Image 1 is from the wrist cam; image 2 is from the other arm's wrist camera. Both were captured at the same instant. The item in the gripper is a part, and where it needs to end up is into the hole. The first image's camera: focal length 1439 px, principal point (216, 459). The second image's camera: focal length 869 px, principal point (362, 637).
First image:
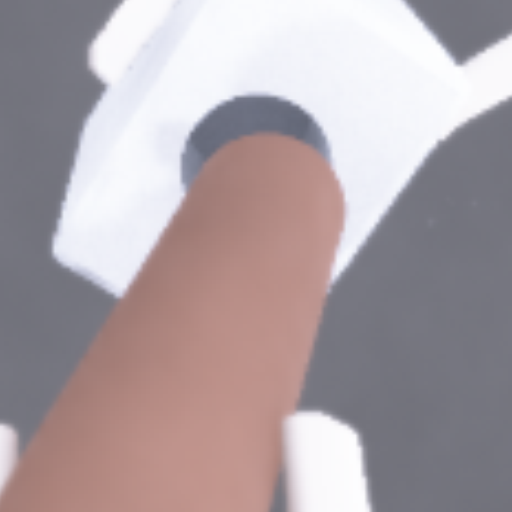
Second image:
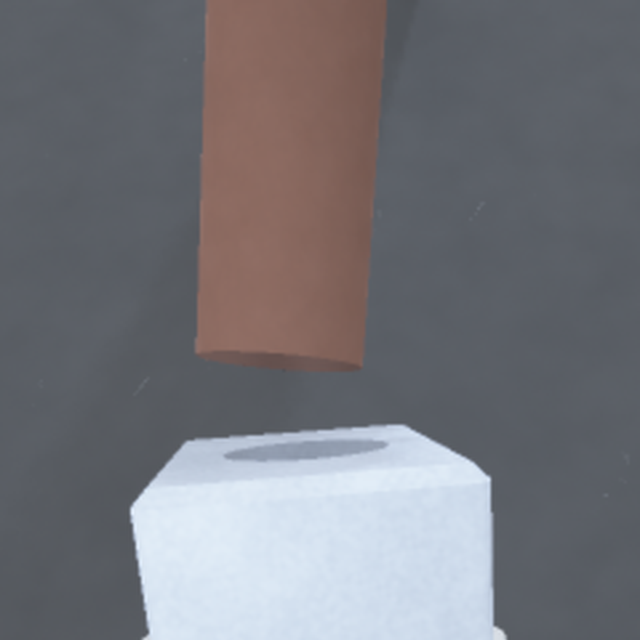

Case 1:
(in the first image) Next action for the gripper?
Swing the part's tail end 10° right, pivoting on its tip. Move the part 0.5 mm left and 2.1 mm closer to the camera. Then push it straight in.
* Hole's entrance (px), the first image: (256, 170)
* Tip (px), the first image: (268, 210)
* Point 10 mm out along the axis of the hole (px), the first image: (260, 195)
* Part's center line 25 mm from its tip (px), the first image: (233, 290)
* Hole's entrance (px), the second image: (306, 449)
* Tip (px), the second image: (280, 362)
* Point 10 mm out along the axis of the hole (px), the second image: (297, 346)
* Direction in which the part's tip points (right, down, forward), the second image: [-0.07, 0.98, 0.21]
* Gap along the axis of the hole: 8.7 mm
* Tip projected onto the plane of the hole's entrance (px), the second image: (288, 449)
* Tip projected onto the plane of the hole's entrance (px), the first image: (264, 187)

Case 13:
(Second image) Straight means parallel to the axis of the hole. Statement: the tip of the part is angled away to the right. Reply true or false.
false

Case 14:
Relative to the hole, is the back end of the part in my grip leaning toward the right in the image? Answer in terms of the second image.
Yes
